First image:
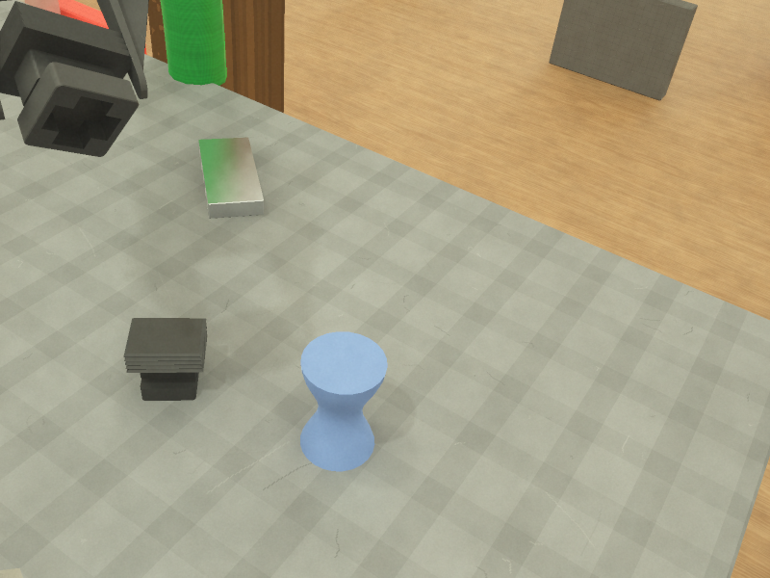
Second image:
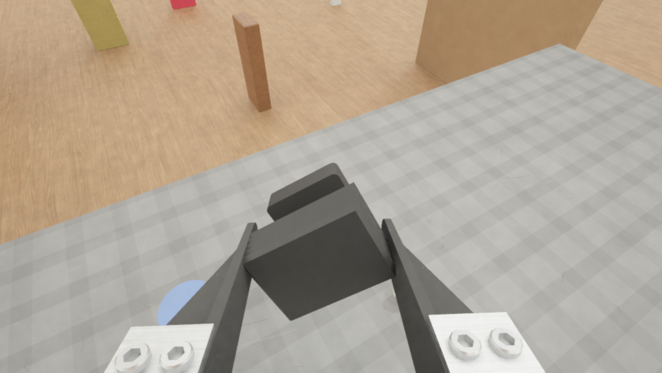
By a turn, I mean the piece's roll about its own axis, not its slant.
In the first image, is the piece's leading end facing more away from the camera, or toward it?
Toward
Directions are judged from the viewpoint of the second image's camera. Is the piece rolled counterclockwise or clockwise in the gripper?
Counterclockwise
